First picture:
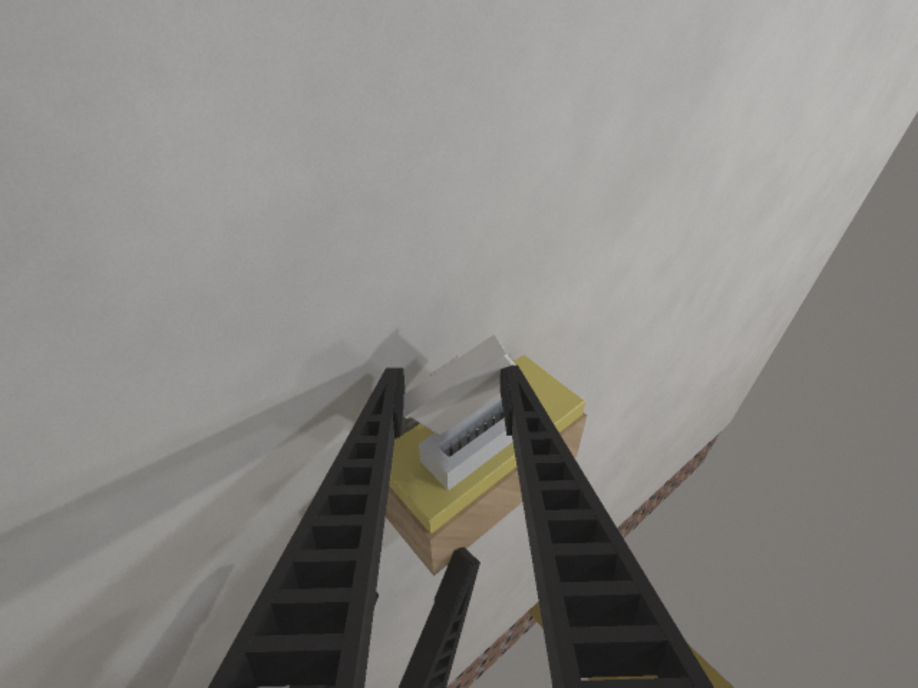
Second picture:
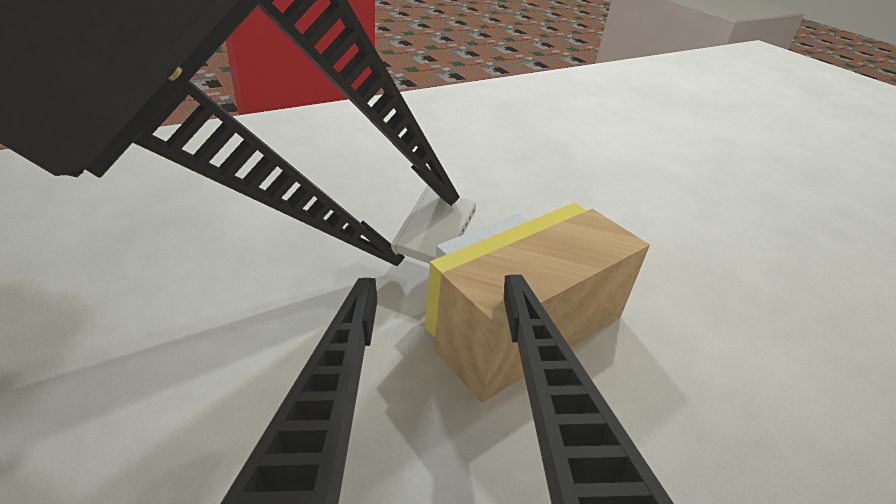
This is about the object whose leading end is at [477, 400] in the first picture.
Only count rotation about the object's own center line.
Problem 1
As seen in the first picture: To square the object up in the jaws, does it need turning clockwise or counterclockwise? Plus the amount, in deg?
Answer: clockwise, 25 degrees
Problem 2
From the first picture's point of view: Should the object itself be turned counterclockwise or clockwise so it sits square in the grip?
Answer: clockwise
